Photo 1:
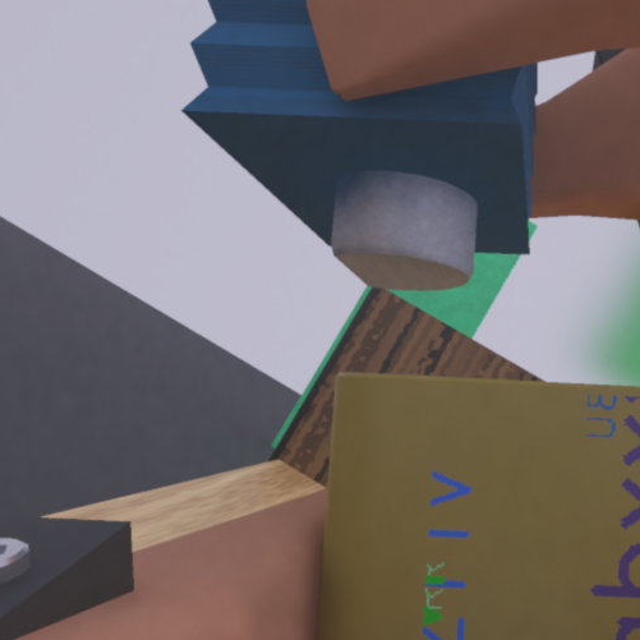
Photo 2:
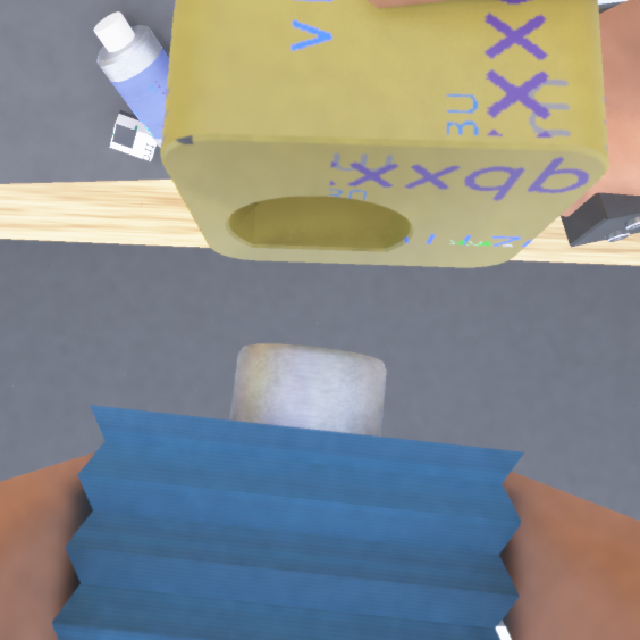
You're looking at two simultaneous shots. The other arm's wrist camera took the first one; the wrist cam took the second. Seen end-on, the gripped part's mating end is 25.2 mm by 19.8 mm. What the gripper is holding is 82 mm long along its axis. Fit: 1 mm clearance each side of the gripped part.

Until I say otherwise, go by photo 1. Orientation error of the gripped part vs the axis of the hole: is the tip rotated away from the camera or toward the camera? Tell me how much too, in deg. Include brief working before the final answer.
Tip at [394, 274]
30 mm back along its center line: [408, 99]
If it were straight, that would be at [406, 94]
The difference has a component of 5.3 px away from the camera
At about 2.59 px/mm, that's 5.3 / 2.59 = 2.0 mm
Its rear end leans asin(2.0 / 30) = 4° that way, so its tip points toward the camera
Final answer: 4 deg toward
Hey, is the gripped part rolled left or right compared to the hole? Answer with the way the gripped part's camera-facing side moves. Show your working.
Across its tip, its midline runs from [336, 271] to [452, 276]
Matched to the hole, that would run from [335, 271] to [452, 277]
So it's rolled about 2° left
Final answer: Left
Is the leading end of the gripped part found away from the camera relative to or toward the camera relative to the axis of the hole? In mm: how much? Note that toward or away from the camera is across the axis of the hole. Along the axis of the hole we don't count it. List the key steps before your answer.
Photo 1: tip at [394, 274], hole at [486, 382]
Photo 2: tip at [312, 356], hole at [319, 232]
Let g be the gap along the axis, d the offset away from photo 1's camera, and s the offset to the right in photo 1
s ≈ -15.6 mm
In photo 1 it looks 16.7 mm out along the axis: 1.0 g - 0.01 d = 16.7
In photo 2 it looks -0.3 mm across the axis (right is positive): -0.99 d - 0.13 s = -0.3
Solving: g = 16.7 mm, d = 2.4 mm
Final answer: 2.4 mm away
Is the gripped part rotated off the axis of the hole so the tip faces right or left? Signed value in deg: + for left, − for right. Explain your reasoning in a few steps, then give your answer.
Tip at [394, 274]
30 mm back along its center line: [408, 99]
If it were straight, that would be at [406, 94]
The difference has a component of 1.1 px right
At about 6.16 px/mm, that's 1.1 / 6.16 = 0.2 mm
Its rear end leans asin(0.2 / 30) = 0° that way
Final answer: 0
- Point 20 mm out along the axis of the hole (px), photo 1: [493, 258]
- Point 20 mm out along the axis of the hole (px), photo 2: [314, 365]
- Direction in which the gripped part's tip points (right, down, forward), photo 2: [0.11, -0.97, 0.20]
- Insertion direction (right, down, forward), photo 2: [0.04, -0.98, 0.20]
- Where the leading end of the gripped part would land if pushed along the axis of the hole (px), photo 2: [316, 262]
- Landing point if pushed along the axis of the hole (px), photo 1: [387, 378]
